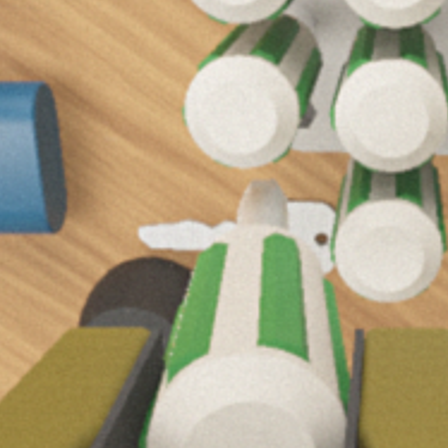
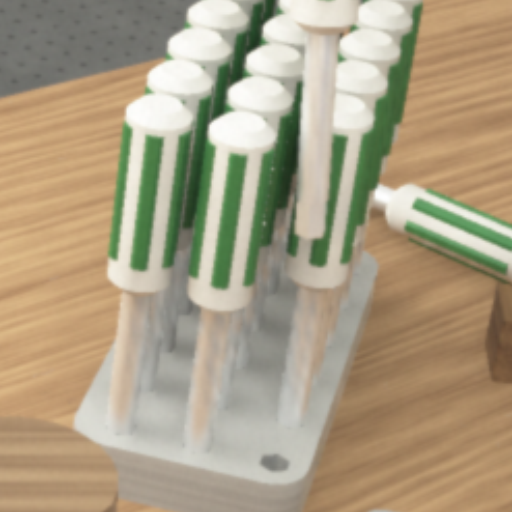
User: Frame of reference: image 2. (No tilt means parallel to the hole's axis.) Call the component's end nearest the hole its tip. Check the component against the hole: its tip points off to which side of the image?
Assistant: Right
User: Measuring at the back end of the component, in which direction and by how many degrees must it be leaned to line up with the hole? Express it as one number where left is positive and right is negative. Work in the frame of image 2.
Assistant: -5.1°
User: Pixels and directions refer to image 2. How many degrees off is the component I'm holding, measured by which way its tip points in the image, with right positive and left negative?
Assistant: 5.1°
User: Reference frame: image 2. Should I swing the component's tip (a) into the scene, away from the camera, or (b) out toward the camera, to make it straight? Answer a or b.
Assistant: a
